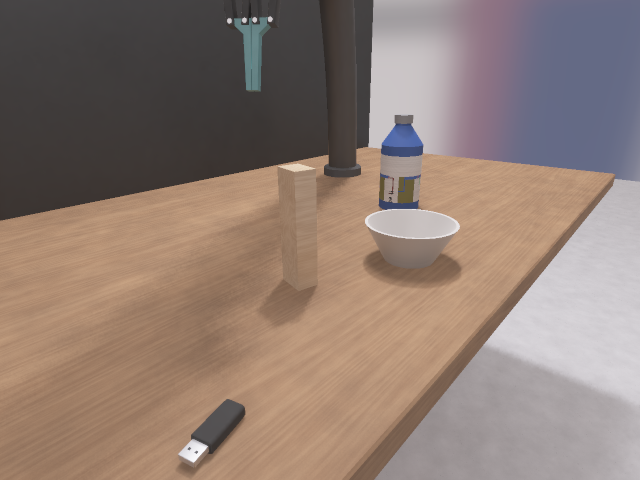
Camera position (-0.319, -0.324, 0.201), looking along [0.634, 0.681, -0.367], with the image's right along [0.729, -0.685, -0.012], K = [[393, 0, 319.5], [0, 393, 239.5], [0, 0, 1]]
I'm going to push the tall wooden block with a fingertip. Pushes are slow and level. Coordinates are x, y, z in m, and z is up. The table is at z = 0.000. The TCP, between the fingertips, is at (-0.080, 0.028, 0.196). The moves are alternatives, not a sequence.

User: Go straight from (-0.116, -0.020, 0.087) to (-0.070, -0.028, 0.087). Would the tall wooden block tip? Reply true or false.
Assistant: true

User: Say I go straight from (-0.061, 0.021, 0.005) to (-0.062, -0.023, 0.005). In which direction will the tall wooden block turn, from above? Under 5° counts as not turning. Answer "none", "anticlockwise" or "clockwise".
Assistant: clockwise

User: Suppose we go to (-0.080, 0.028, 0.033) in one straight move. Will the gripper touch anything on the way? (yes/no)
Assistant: no

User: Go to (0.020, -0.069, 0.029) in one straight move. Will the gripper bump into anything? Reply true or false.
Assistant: true

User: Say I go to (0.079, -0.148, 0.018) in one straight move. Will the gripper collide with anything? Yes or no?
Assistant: Yes
